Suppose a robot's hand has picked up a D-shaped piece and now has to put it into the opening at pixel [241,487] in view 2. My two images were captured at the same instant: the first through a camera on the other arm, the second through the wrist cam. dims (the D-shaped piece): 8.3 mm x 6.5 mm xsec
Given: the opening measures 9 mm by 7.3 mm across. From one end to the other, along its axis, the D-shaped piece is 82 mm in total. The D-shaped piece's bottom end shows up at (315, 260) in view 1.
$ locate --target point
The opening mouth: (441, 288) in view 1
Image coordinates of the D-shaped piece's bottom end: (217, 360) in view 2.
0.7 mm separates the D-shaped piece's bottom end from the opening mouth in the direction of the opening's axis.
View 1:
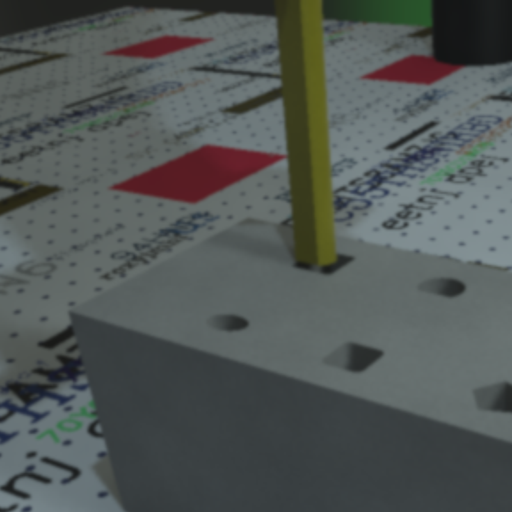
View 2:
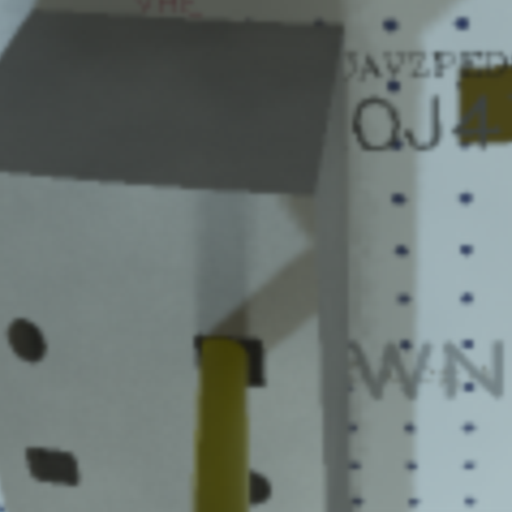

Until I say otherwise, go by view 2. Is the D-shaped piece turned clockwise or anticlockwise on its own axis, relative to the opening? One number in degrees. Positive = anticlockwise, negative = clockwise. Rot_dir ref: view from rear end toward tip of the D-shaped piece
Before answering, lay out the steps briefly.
Across its tip, its midline runs from (194, 356) to (241, 363)
Matched to the opening, that would run from (194, 360) to (241, 359)
So it's rolled about 11° clockwise
=> -11

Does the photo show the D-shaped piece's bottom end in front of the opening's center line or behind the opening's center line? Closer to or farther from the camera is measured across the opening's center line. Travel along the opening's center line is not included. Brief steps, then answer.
View 2: tip at (217, 360), opening at (241, 487)
View 1: tip at (315, 260), opening at (441, 288)
Let g be the gap along the axis, d the offset away from view 2's camera, and s the offset to the right in view 2
s ≈ -7.0 mm
In view 2 it looks -16.9 mm out along the axis: 0.76 g + 0.66 d + 0.02 s = -16.9
In view 1 it looks 6.0 mm out along the axis: 0.91 g - 0.28 d + 0.32 s = 6.0
Solving: g = 0.9 mm, d = -26.4 mm
=> in front

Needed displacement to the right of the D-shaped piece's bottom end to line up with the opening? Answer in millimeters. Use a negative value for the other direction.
7.0

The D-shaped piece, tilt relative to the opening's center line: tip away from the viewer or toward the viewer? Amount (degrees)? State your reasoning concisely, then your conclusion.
If it were straight, the D-shaped piece would be seen about 44° from end-on
It's seen about 39° from end-on
Its rear end leans 44 - 39 = 5° toward the viewer, so its tip points away from the viewer
=> away, 5°

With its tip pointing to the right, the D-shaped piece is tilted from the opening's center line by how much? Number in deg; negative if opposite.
-7
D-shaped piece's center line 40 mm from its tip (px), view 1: (300, 37)
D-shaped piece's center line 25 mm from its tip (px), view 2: (214, 483)
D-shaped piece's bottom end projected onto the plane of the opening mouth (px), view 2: (218, 356)
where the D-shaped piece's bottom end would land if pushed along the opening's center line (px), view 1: (316, 264)
